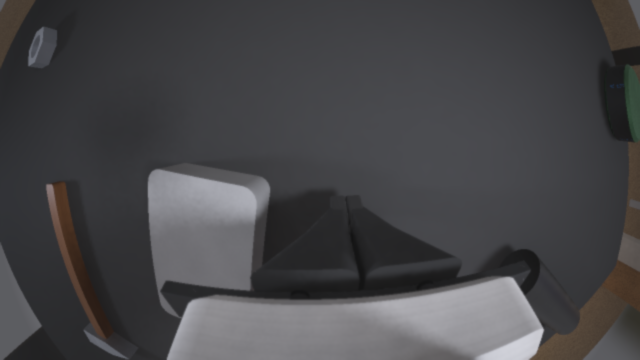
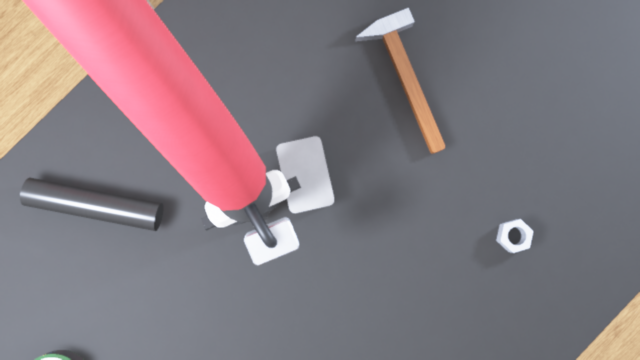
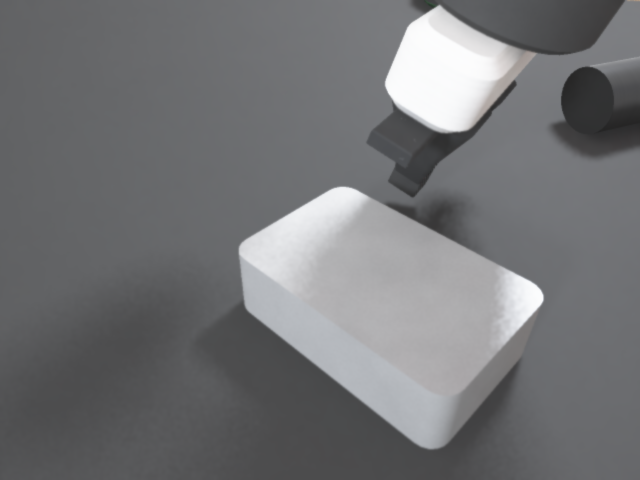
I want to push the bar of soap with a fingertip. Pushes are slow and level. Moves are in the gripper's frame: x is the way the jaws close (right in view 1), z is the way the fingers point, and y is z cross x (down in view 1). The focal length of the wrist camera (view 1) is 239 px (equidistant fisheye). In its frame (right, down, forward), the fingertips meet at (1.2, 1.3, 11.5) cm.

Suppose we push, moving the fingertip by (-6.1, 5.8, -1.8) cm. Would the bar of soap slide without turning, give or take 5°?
No.

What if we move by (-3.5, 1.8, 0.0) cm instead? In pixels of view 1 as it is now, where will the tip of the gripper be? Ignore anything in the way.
(279, 236)
